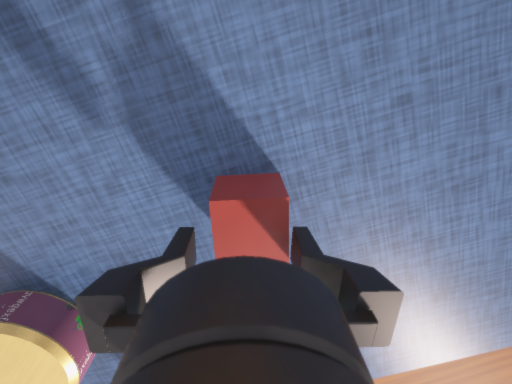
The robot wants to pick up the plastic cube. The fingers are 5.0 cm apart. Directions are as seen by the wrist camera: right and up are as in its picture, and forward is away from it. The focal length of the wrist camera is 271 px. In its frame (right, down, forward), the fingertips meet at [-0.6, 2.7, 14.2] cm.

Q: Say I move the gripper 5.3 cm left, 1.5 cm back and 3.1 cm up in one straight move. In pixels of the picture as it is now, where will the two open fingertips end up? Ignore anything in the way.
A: [73, 183] and [182, 183]

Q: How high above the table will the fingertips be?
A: 3.8 cm

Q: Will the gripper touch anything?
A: Yes.

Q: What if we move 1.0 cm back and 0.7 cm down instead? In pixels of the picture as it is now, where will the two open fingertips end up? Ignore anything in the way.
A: [191, 261] and [293, 260]

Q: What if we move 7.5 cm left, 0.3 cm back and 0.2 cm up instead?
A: [46, 241] and [146, 241]

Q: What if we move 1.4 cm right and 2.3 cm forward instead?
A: [226, 236] and [308, 236]
